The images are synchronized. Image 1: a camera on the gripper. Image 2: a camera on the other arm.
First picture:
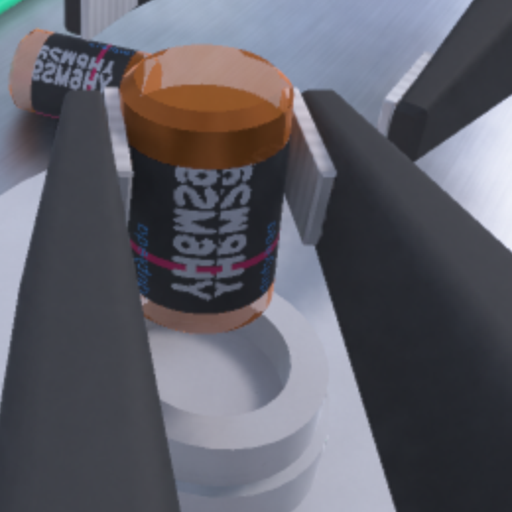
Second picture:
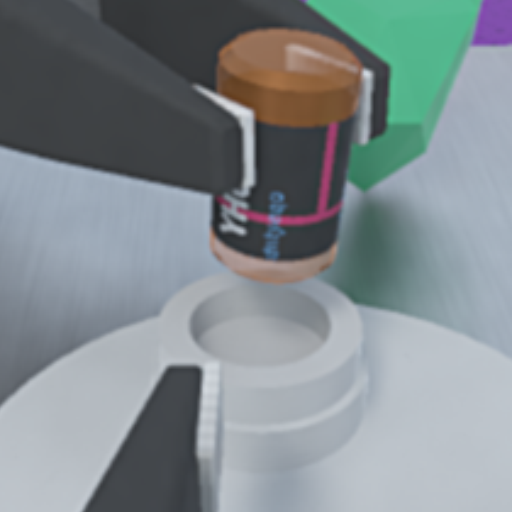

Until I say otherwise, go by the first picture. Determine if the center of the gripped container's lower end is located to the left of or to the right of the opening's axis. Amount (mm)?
3.1 mm left
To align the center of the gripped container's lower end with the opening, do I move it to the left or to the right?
Right
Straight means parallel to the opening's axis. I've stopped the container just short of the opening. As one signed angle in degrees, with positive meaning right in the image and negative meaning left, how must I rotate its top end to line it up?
4°
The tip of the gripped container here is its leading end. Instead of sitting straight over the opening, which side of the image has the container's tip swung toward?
Right
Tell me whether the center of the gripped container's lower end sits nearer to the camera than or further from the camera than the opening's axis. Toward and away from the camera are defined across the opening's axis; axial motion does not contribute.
Nearer
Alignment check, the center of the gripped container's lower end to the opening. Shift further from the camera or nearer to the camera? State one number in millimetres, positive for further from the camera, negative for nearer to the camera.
1.6
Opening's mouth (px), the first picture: (205, 348)
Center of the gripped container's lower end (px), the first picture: (195, 290)
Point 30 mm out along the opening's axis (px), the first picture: (227, 214)
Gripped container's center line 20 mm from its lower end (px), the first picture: (200, 190)
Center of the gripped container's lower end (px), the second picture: (271, 254)
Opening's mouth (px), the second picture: (260, 323)
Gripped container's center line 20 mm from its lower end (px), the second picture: (281, 159)
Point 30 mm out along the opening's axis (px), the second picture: (260, 189)
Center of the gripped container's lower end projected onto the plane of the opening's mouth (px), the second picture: (271, 315)
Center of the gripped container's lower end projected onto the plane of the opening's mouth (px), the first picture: (186, 351)
